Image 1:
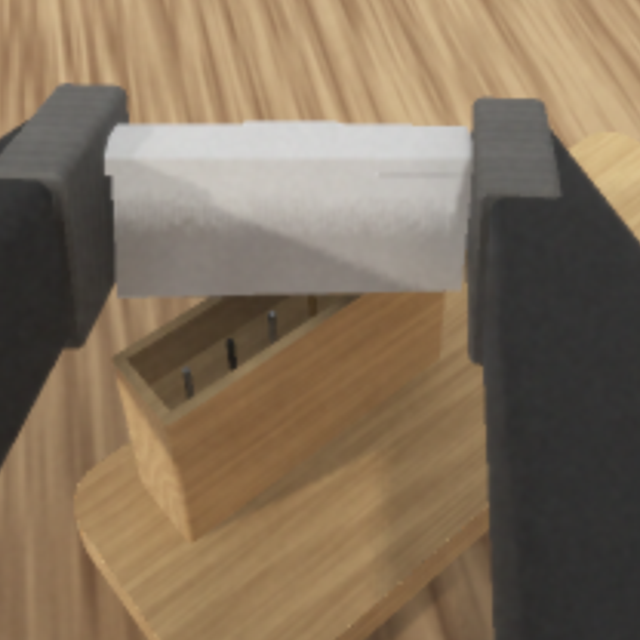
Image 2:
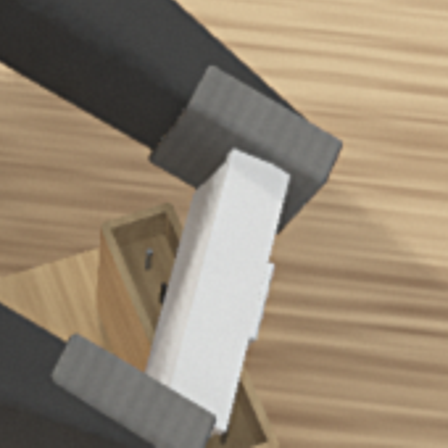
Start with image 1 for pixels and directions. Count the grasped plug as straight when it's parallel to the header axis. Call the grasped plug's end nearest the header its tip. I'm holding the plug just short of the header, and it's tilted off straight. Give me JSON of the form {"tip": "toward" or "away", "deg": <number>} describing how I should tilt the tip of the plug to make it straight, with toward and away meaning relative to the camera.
{"tip": "away", "deg": 18}

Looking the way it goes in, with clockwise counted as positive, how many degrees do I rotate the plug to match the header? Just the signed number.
-35

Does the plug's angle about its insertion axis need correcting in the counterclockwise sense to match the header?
Yes.

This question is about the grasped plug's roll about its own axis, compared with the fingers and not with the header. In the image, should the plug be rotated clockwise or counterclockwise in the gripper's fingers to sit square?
clockwise

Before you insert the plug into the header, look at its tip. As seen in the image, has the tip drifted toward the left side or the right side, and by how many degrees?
The left side, 5 degrees

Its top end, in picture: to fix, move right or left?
left

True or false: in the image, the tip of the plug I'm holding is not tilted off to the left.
False
